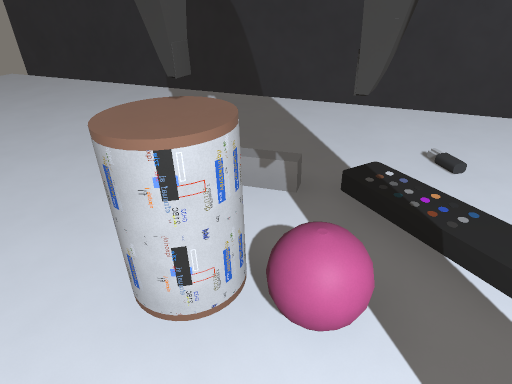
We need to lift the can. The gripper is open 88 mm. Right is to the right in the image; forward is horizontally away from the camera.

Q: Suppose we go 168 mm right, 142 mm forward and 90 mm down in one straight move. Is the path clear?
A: Yes
